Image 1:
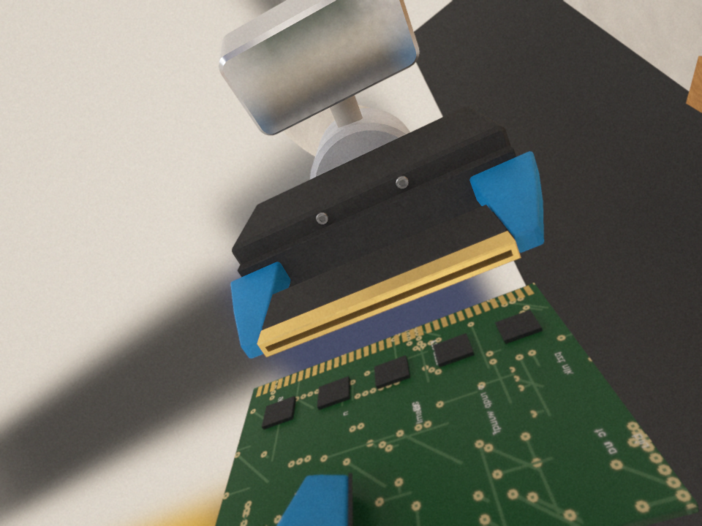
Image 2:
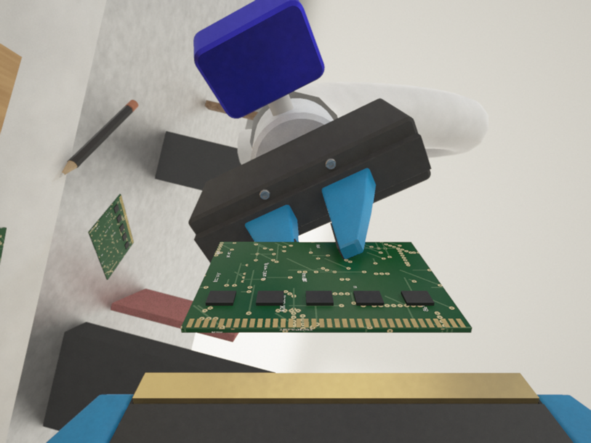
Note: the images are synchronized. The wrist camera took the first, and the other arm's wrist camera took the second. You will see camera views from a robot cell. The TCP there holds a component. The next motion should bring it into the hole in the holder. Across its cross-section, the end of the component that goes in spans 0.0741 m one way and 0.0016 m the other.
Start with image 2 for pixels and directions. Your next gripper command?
It's lined up and straight, so guide it straight in.
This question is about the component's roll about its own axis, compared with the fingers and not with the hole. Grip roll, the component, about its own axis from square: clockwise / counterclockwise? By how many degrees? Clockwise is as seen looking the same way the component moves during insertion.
counterclockwise, 25.6°
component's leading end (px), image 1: (385, 341)
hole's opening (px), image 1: (382, 304)
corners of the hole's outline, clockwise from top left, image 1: (268, 345), (506, 251), (508, 257), (271, 350)
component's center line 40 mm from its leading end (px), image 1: (401, 489)
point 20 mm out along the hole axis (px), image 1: (387, 348)
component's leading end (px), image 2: (326, 330)
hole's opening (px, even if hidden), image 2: (332, 381)
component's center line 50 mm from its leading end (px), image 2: (316, 247)
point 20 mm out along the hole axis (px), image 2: (325, 323)
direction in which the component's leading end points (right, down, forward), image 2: [0.00, 0.36, -0.93]
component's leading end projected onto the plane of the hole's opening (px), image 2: (332, 381)
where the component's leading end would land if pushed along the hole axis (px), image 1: (381, 303)
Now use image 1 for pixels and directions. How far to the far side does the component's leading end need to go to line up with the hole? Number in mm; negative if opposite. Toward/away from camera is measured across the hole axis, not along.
0
